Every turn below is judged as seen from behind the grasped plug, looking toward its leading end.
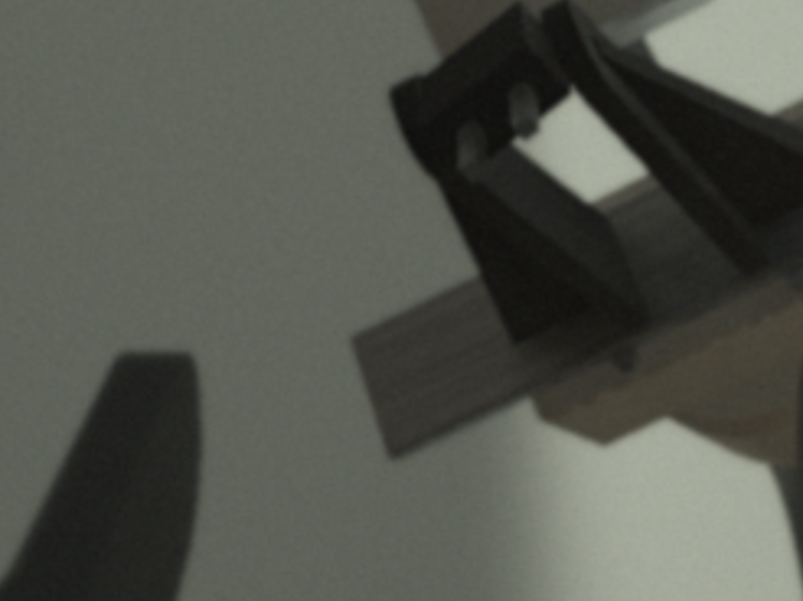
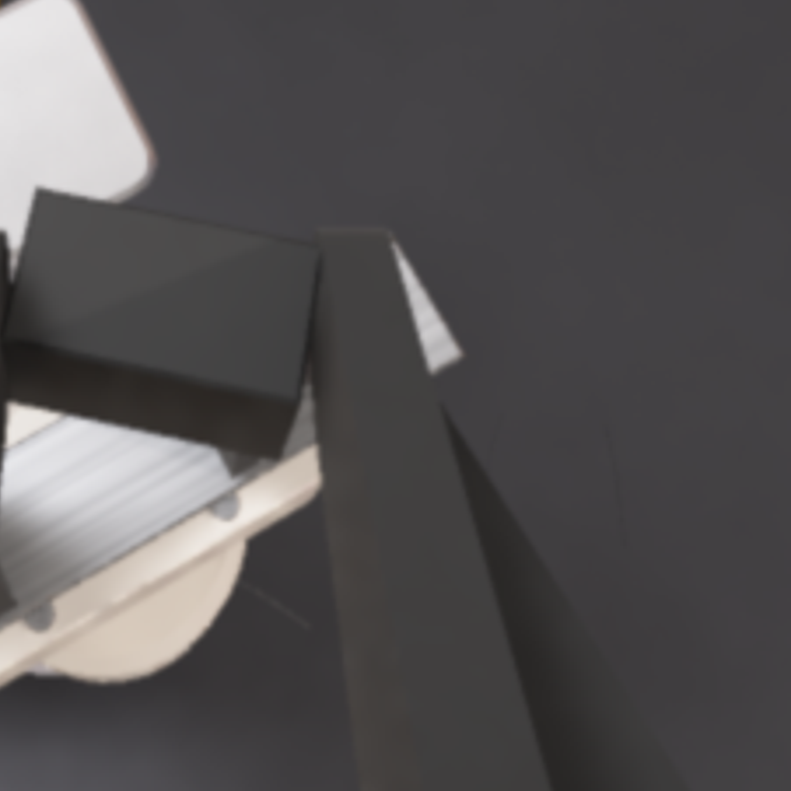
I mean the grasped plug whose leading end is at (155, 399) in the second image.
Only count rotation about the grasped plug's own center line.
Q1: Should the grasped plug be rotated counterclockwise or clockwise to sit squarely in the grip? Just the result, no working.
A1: counterclockwise
